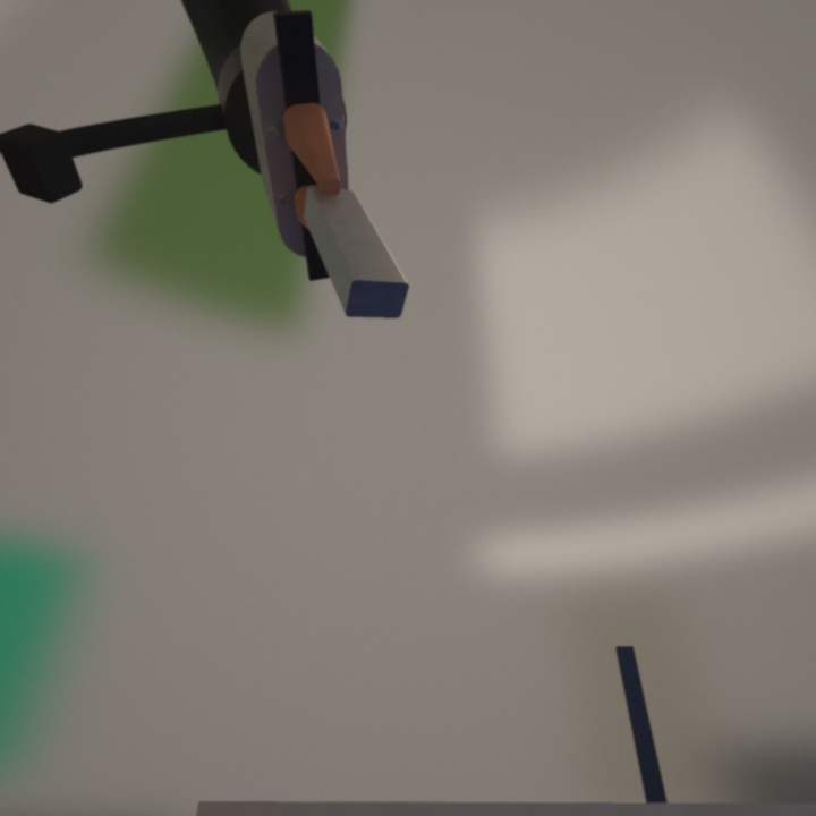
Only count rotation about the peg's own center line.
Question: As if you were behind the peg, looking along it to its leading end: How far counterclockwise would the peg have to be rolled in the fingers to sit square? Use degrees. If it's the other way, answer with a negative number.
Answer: -14
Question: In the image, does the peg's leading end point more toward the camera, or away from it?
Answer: Toward
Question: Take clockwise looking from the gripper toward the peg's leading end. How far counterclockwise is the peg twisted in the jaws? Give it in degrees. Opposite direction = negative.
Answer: 14
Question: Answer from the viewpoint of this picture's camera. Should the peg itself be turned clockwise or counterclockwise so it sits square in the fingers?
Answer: Counterclockwise
